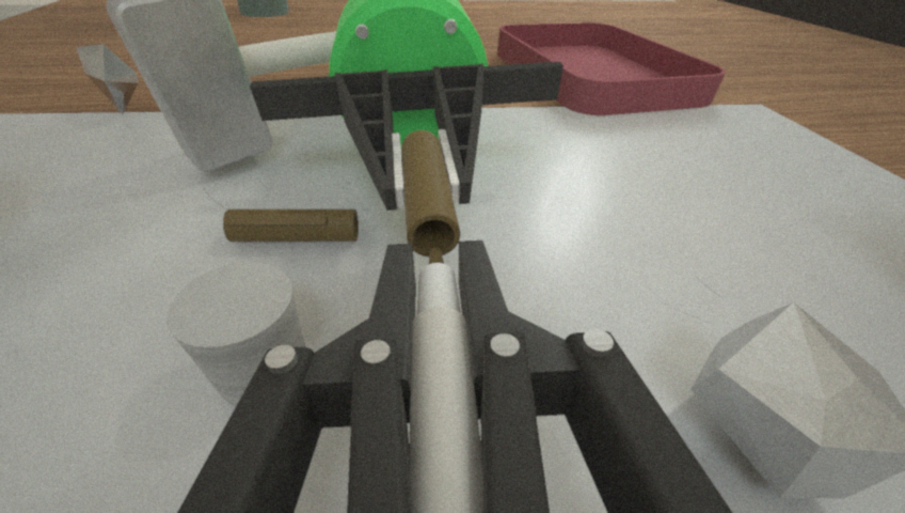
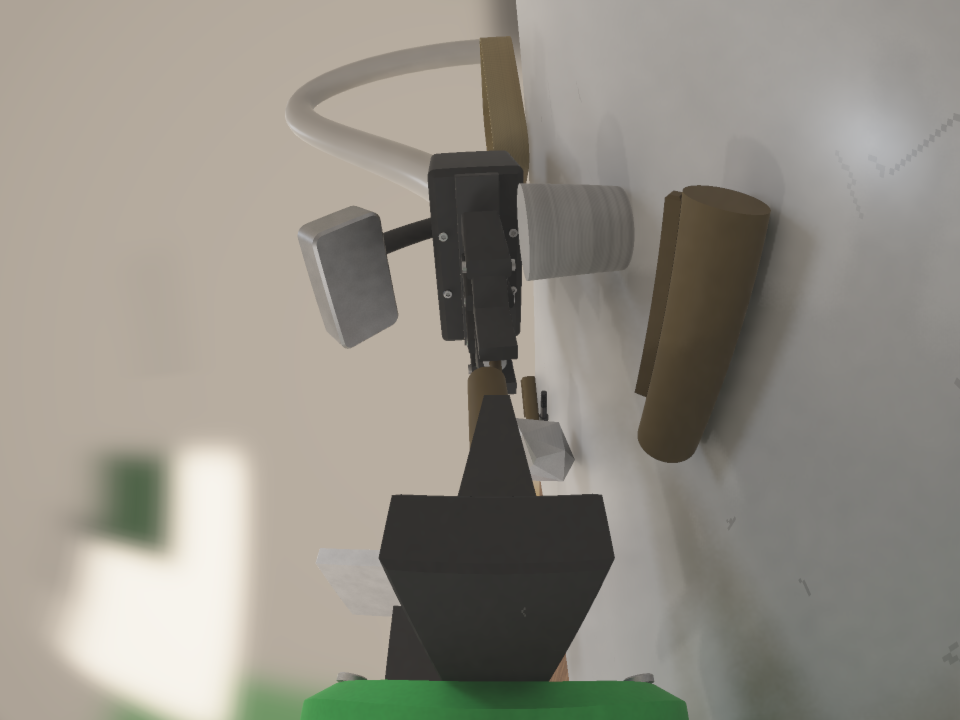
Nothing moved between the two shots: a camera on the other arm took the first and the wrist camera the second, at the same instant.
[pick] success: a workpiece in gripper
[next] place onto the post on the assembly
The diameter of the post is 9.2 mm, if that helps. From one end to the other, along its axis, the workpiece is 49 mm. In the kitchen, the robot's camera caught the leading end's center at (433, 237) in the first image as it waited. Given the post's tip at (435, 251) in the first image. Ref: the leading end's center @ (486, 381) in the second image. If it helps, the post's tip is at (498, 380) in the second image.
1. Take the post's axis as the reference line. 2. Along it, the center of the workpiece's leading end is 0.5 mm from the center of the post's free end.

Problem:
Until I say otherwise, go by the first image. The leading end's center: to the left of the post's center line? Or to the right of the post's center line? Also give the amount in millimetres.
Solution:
0 mm
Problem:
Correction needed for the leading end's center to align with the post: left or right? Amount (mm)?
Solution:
0 mm
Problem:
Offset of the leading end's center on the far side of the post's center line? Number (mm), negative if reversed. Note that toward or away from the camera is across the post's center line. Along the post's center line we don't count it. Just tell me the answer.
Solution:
-4
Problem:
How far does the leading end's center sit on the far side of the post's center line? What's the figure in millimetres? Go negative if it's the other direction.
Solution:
-4
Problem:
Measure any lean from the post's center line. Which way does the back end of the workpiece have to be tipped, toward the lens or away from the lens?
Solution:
Away from the lens
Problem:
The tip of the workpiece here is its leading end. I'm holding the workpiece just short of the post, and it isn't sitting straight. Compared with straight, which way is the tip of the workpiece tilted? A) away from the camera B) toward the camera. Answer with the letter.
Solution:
A
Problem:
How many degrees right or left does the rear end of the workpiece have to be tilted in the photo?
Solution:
3.4° right.
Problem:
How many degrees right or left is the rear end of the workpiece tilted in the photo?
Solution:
3.4° left.
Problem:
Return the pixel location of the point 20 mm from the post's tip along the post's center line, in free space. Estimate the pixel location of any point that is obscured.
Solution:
(433, 209)
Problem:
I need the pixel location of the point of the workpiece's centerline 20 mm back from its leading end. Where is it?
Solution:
(427, 194)
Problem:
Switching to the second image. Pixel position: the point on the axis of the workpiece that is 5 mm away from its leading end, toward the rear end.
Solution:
(487, 390)
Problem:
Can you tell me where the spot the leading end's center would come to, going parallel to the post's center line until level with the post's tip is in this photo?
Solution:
(486, 380)
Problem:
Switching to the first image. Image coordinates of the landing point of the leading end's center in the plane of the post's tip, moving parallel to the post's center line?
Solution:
(433, 238)
